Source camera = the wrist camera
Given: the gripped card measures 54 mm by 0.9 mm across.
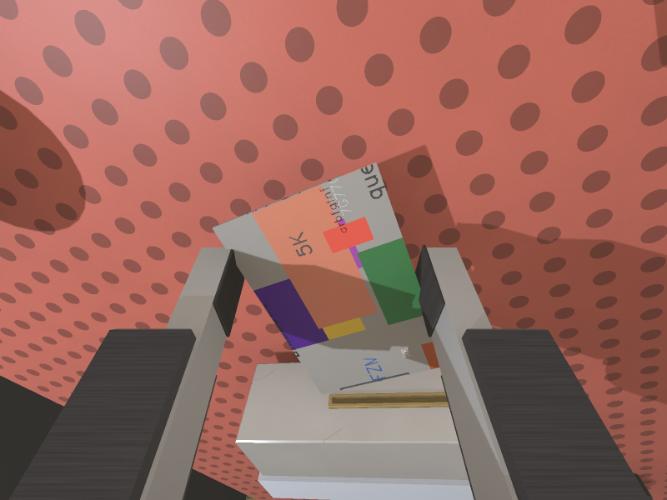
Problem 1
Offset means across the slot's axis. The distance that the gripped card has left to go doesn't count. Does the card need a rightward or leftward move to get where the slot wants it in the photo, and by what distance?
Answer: Rightward, 3.7 mm

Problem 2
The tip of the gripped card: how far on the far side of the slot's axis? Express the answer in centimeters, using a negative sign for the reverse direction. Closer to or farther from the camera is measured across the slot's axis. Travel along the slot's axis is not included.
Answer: -0.18

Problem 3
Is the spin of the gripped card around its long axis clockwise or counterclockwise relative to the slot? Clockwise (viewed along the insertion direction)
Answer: counterclockwise

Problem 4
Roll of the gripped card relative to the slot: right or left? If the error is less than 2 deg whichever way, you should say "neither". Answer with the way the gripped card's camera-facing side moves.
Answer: right

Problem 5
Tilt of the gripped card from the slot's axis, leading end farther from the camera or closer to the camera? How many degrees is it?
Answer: closer, 8 deg

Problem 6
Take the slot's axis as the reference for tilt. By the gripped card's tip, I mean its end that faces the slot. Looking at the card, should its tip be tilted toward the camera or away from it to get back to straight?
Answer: away

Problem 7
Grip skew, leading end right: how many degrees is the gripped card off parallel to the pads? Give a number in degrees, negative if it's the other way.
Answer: +23

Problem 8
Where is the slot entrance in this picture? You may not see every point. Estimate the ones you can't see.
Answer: [392, 399]

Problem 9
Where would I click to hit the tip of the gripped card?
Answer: [381, 380]

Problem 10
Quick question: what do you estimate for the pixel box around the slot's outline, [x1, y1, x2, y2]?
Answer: [331, 394, 458, 403]

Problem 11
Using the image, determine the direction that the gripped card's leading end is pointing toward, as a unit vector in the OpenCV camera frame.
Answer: [0.39, 0.81, 0.43]

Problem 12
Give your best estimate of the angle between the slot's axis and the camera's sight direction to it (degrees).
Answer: 27 deg

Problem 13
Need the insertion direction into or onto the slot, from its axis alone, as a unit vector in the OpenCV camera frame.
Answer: [0.17, 0.79, 0.59]

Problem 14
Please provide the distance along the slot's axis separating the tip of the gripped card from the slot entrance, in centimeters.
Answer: 1.99 cm

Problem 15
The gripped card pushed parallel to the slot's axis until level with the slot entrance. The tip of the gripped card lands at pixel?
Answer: [384, 403]

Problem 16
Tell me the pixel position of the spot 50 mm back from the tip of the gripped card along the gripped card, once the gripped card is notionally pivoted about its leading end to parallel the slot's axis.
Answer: [370, 296]
